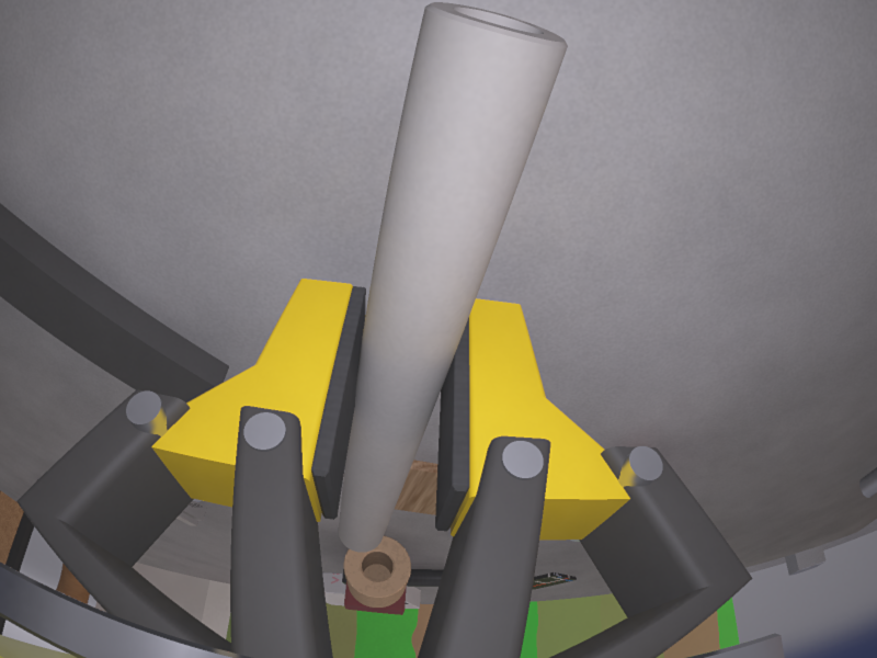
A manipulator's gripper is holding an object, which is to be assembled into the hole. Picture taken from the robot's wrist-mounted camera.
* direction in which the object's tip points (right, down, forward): [-0.22, 0.69, 0.69]
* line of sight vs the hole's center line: 14°
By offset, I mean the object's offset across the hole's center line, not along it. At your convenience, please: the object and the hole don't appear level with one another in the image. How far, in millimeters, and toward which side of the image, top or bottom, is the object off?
Toward the bottom, 5.8 mm
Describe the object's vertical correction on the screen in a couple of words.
Move it up
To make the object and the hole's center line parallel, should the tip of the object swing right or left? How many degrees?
right, 5°
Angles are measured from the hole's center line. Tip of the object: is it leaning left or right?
Left.
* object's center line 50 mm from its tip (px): x=381, y=449
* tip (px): x=360, y=531
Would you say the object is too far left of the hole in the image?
Yes
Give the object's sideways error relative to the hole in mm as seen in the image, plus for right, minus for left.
-5.1 mm
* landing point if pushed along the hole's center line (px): x=364, y=577
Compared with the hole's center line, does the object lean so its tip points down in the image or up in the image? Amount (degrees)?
down, 1°
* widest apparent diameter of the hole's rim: 32 px
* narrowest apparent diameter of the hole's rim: 29 px
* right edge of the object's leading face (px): x=383, y=533
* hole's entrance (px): x=377, y=565
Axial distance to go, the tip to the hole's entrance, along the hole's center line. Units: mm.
Unclear from nearly end-on: about 56 to 77 mm. A side view would help.
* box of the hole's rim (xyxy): [361, 550, 393, 580]
